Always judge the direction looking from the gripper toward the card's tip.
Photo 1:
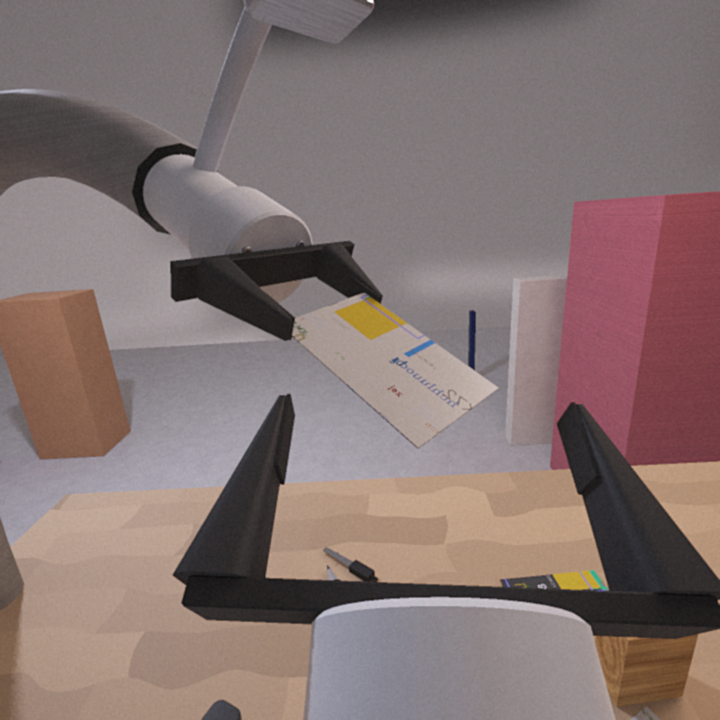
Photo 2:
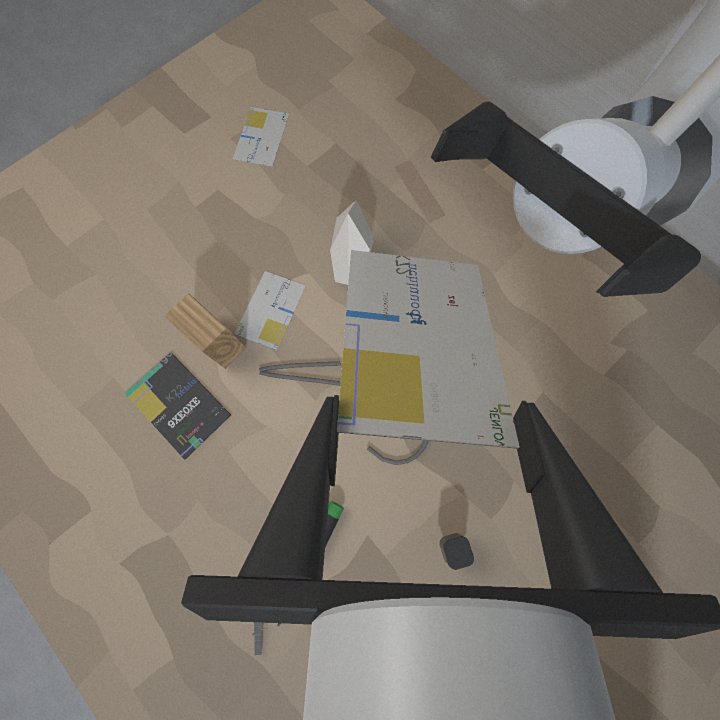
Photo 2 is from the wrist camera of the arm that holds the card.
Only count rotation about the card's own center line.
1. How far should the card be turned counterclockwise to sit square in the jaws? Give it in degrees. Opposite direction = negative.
7
